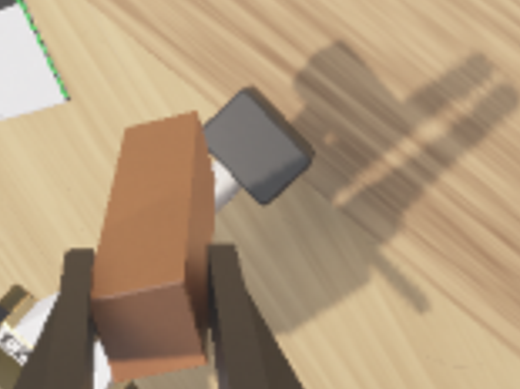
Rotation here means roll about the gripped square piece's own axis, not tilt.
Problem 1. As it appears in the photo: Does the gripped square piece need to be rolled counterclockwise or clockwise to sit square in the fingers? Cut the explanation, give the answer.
Clockwise
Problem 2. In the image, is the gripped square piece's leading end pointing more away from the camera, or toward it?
Away
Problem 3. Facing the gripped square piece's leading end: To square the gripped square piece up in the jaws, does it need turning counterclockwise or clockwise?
Counterclockwise
